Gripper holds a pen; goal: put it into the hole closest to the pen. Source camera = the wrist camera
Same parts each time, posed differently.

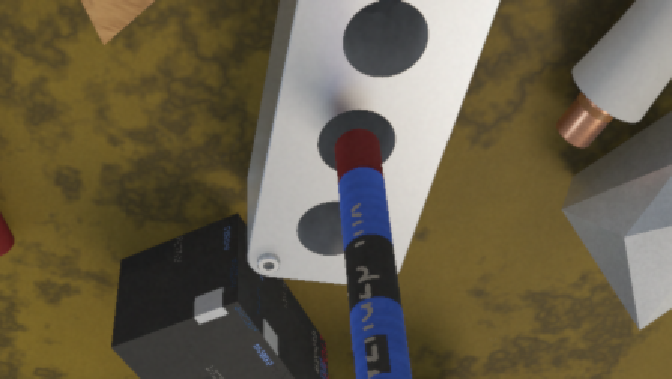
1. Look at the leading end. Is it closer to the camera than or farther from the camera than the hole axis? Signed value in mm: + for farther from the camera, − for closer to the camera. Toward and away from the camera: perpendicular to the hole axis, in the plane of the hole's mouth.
0
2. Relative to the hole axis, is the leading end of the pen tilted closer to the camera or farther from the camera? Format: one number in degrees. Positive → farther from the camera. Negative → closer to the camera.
0
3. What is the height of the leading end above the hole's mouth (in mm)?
1 mm

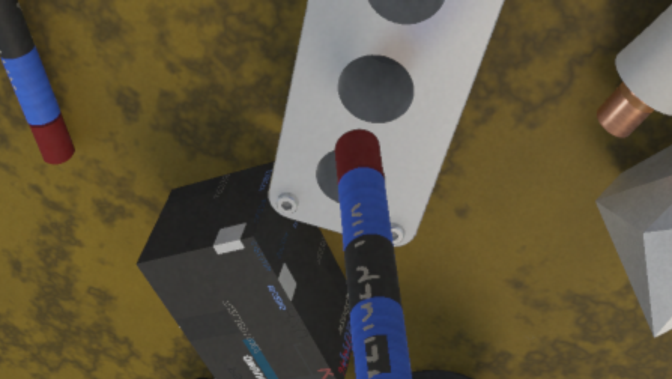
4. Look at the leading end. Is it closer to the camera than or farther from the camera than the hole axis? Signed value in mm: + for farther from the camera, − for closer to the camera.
+5
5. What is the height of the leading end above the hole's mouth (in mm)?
14 mm

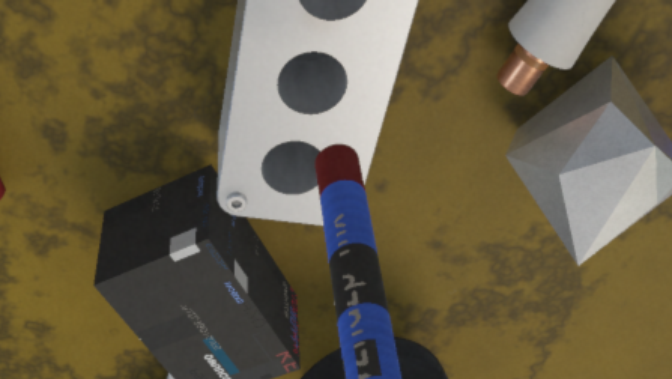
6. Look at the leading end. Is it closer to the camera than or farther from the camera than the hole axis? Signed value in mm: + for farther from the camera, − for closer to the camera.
0
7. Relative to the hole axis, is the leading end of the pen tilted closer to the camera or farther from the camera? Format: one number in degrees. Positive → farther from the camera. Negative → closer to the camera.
0
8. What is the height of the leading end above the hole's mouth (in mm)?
32 mm

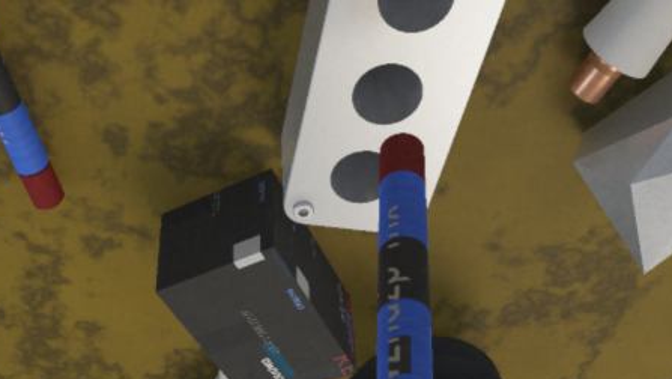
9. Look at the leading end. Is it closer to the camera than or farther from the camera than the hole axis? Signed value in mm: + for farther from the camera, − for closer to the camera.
-5
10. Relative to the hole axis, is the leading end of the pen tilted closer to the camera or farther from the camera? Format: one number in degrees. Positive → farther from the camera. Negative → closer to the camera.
+2
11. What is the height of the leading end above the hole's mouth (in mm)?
28 mm
